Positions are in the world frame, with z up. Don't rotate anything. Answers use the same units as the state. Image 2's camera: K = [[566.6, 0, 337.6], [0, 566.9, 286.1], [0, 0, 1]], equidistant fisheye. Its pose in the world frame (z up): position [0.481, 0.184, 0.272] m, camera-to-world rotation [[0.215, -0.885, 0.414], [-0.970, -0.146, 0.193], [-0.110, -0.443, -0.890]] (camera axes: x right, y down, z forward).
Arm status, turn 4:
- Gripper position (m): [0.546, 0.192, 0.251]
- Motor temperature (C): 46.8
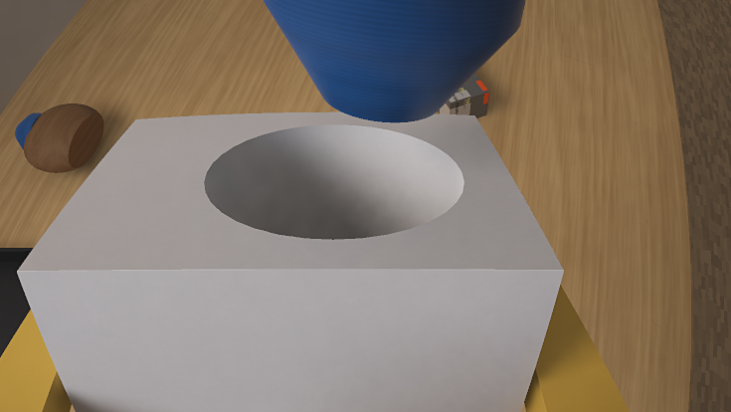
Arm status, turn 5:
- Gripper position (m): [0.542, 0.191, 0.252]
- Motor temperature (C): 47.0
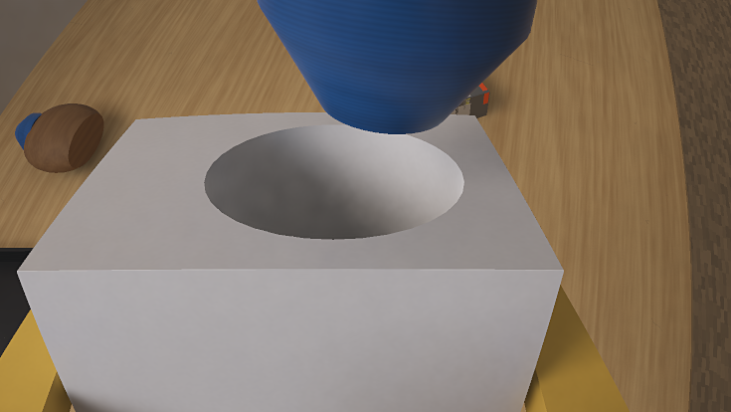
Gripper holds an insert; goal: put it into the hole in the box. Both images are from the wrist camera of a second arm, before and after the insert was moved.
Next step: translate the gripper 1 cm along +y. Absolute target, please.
[0.542, 0.201, 0.252]
